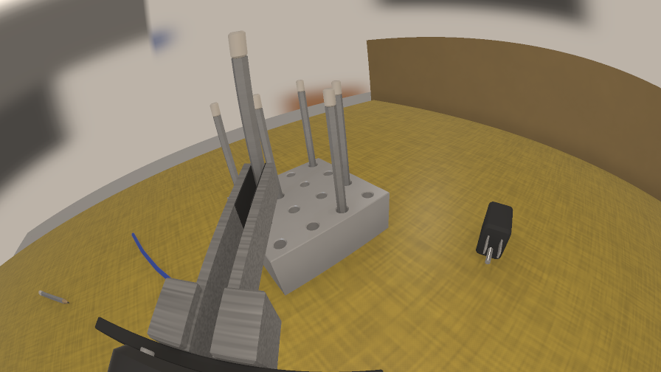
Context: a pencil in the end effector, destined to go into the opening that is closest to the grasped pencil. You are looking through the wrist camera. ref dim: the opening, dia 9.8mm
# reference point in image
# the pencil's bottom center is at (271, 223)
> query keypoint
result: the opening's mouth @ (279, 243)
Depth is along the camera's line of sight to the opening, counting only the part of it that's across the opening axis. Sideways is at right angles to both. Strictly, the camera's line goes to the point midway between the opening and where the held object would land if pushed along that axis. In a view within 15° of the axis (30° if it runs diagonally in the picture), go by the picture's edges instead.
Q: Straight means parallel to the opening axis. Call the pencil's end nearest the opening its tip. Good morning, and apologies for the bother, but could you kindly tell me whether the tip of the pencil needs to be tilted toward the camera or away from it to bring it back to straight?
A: Toward
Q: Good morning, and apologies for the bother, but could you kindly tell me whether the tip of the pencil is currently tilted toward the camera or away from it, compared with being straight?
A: Away
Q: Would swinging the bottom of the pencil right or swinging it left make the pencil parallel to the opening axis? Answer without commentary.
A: right
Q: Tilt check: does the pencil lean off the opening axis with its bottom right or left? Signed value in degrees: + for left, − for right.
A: 2
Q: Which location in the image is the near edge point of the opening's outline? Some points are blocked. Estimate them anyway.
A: (281, 247)
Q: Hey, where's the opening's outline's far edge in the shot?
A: (278, 239)
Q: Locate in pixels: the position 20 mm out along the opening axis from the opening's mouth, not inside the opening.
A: (272, 223)
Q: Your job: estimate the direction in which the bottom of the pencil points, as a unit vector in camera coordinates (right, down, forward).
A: [0.00, 0.76, 0.65]
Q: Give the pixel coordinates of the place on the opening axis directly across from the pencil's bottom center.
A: (272, 223)
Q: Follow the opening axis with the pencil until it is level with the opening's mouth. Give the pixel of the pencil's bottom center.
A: (278, 243)
